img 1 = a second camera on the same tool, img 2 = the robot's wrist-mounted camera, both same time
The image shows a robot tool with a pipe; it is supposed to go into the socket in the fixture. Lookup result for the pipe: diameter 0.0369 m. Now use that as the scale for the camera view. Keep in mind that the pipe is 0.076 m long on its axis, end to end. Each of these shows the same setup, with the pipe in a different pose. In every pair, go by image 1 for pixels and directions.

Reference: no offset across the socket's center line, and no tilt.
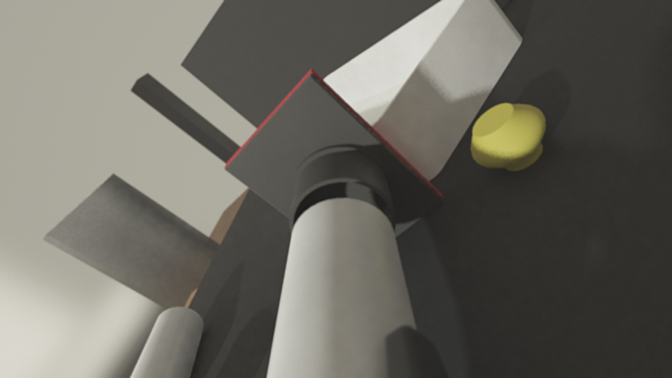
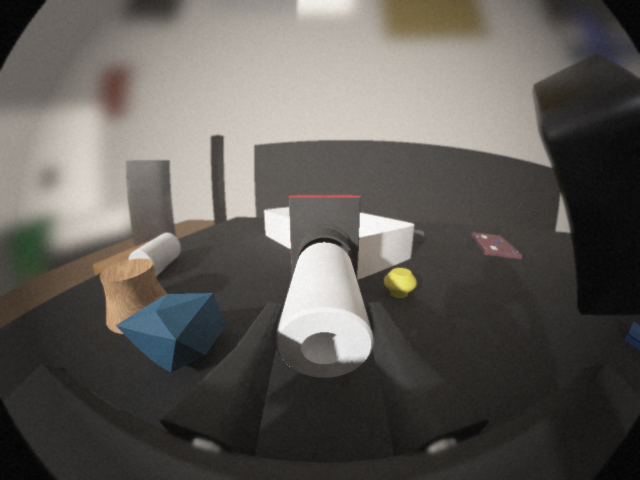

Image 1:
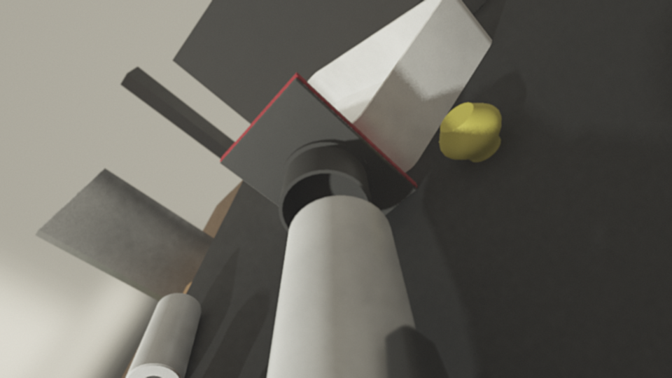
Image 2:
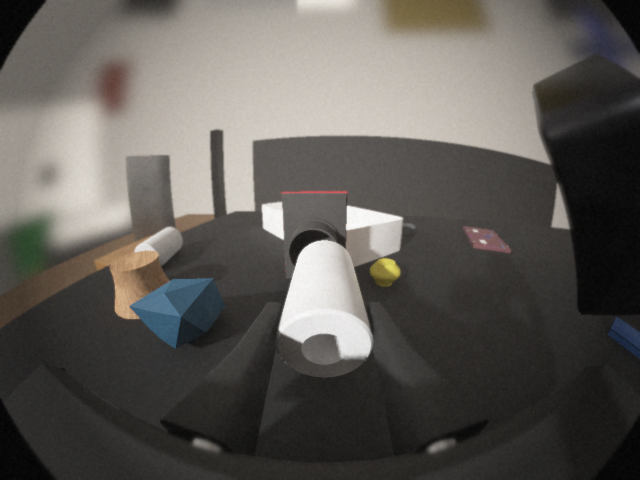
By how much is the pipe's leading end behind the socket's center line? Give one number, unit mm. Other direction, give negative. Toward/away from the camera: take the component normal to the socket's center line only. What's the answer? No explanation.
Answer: -7.4
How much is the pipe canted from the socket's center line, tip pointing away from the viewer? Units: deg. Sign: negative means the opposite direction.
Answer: 0
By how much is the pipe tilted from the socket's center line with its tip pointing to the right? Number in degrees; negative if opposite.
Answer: 0
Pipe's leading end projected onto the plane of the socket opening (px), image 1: (338, 196)

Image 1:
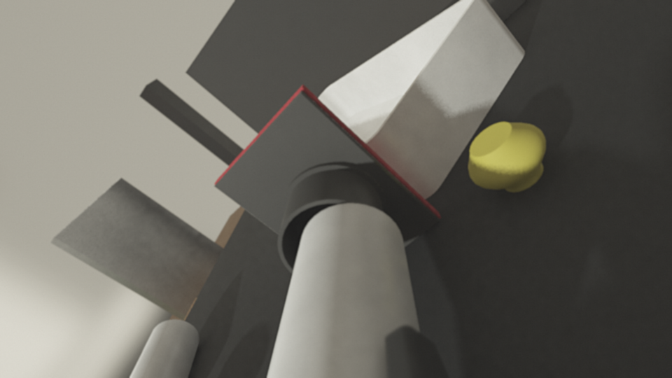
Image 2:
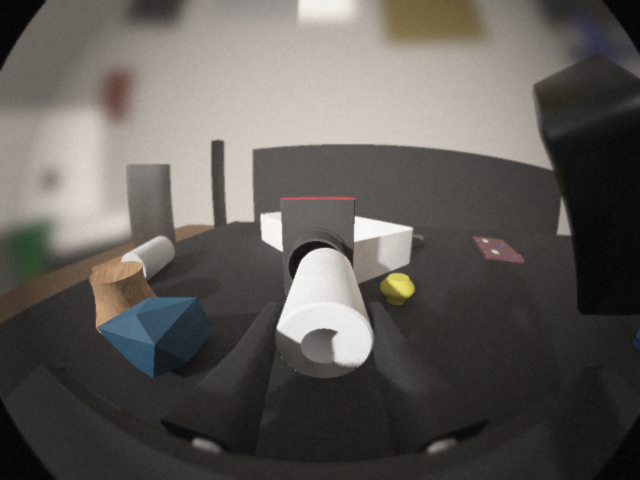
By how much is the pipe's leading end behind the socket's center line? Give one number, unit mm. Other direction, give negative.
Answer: -1.7
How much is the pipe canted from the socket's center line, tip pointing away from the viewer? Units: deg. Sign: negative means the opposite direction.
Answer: 2
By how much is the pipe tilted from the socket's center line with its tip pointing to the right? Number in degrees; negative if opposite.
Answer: 2
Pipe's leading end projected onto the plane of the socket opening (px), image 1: (351, 244)
